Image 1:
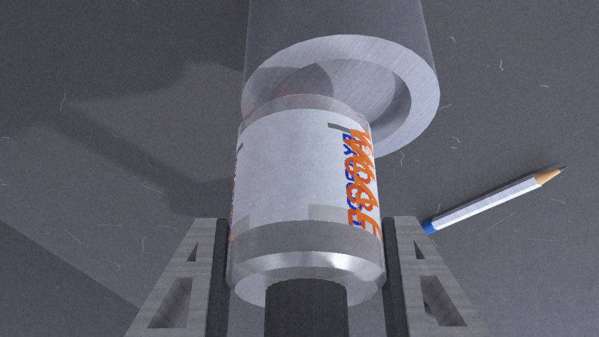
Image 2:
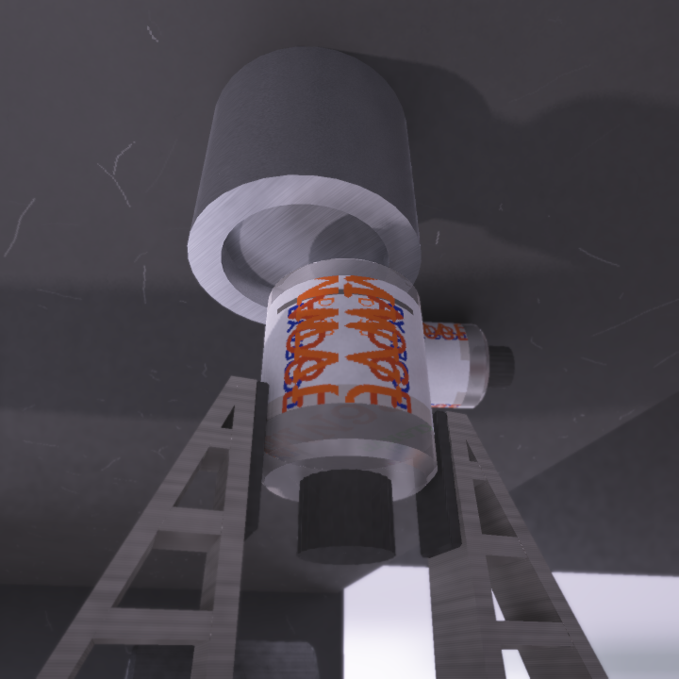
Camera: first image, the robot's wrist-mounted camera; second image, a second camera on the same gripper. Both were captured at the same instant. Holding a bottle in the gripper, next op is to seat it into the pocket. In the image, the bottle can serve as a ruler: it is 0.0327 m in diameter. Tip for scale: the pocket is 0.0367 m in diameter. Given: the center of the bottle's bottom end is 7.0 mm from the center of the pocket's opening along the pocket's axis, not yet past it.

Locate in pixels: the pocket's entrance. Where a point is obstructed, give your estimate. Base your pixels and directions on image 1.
(339, 111)

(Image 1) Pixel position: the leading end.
(304, 132)

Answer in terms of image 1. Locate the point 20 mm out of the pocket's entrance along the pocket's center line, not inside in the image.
(343, 177)

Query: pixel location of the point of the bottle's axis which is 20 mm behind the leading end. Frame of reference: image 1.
(305, 203)

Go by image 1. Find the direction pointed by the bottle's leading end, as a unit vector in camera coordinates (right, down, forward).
[0.00, -0.84, 0.54]

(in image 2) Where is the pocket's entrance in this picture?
(305, 266)

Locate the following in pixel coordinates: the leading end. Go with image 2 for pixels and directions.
(343, 301)

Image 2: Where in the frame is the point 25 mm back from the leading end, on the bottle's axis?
(344, 406)

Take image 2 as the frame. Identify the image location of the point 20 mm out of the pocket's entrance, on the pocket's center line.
(302, 343)

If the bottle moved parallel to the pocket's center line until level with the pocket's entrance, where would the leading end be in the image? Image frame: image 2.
(343, 276)

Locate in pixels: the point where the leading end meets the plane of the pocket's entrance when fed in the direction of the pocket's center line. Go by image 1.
(304, 110)

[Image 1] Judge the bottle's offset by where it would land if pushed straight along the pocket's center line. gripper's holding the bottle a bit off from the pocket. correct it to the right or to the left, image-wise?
to the right

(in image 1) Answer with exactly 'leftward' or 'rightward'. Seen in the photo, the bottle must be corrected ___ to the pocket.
rightward

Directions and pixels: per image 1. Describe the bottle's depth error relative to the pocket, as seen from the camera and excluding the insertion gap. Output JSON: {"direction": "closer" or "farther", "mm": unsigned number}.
{"direction": "closer", "mm": 1}

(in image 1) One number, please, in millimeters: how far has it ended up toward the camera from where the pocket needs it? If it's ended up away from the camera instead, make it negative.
+1 mm
